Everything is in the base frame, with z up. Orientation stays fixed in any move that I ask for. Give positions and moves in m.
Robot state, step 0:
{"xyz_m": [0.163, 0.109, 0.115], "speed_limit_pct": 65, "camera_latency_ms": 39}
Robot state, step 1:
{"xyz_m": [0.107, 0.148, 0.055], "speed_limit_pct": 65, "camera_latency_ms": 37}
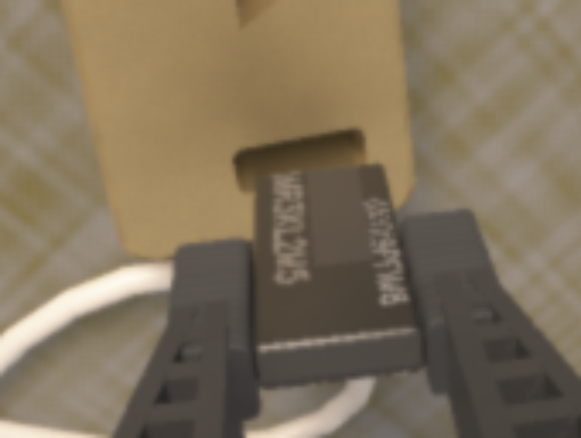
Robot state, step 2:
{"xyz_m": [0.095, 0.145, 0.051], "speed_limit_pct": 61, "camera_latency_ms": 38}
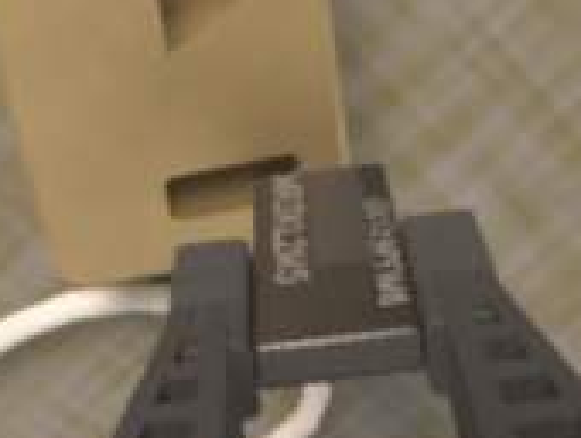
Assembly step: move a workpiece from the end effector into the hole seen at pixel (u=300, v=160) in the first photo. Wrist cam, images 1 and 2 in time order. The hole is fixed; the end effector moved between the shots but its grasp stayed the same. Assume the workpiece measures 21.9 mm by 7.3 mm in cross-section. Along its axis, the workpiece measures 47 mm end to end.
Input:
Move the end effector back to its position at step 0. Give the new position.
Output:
[0.163, 0.109, 0.115]
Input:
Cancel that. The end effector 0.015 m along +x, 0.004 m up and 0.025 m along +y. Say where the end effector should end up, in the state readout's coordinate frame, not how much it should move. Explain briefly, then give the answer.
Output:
Now at [0.095, 0.145, 0.051]
Move by [0.015, 0.025, 0.004]
x: 0.095 + 0.015 = 0.110
y: 0.145 + 0.025 = 0.170
z: 0.051 + 0.004 = 0.055
=> [0.110, 0.170, 0.055]
